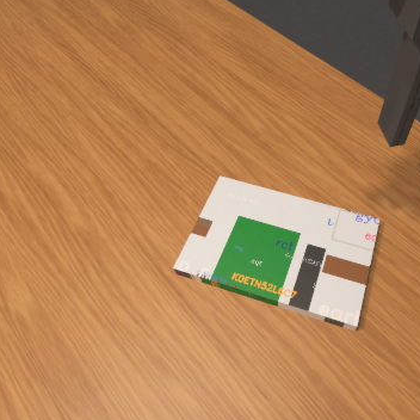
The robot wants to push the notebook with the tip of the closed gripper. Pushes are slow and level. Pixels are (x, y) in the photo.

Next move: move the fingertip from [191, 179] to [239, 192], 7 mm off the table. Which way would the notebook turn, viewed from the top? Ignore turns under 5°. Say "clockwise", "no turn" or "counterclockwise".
clockwise

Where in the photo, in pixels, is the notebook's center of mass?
[280, 245]

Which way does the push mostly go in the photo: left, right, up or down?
right
